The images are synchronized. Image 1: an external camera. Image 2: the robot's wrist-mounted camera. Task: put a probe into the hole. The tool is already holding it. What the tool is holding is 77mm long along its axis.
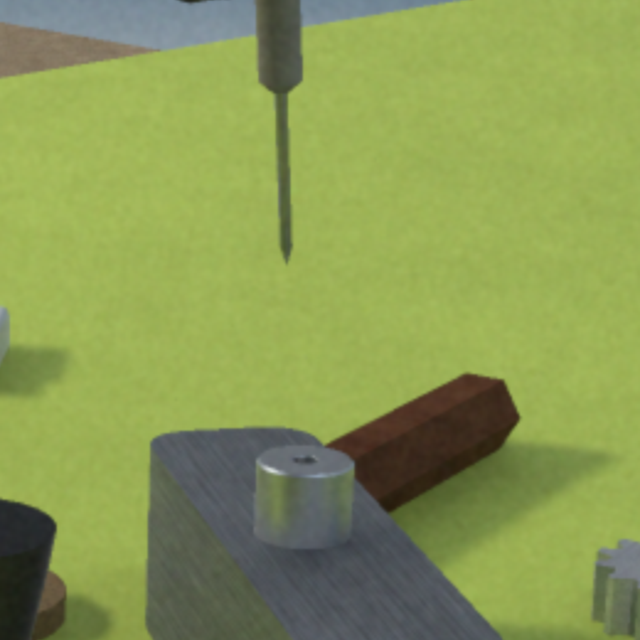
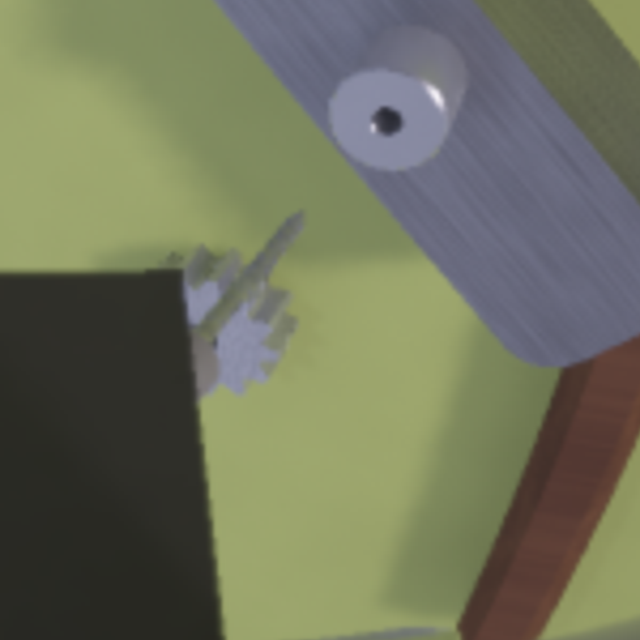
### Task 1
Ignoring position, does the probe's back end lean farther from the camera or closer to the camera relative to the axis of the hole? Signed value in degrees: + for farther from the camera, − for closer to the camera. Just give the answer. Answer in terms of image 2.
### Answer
-8

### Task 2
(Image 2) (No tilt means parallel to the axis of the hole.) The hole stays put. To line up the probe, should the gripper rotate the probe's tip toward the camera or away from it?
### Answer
Rotate the tip 8° toward the camera.

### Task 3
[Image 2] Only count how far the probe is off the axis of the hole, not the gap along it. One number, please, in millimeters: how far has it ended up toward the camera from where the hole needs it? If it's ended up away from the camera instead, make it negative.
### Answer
+8.1 mm

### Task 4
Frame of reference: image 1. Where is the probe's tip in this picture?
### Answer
(286, 264)

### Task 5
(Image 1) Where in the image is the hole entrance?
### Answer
(305, 459)

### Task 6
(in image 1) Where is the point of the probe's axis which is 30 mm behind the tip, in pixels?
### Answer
(280, 64)

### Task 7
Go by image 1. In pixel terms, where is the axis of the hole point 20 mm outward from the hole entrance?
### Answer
(310, 330)

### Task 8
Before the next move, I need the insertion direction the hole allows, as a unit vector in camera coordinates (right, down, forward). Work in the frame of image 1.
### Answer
[-0.04, 0.96, 0.26]

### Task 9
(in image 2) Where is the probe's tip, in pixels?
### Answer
(304, 211)

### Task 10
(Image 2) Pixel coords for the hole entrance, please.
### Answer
(386, 121)

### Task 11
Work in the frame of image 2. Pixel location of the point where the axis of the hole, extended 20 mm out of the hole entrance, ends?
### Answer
(335, 215)

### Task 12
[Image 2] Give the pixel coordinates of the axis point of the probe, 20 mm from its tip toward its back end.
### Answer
(221, 313)

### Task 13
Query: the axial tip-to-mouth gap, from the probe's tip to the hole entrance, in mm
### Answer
31.8 mm

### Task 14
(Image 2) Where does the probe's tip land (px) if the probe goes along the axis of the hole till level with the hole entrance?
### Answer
(393, 59)

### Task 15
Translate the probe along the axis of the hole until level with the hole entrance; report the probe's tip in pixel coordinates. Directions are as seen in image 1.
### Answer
(278, 475)

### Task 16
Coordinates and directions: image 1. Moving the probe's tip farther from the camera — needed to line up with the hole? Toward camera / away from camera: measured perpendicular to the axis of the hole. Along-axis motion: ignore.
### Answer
yes

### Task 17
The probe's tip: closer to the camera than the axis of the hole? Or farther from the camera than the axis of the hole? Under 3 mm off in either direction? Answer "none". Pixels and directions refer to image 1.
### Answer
closer
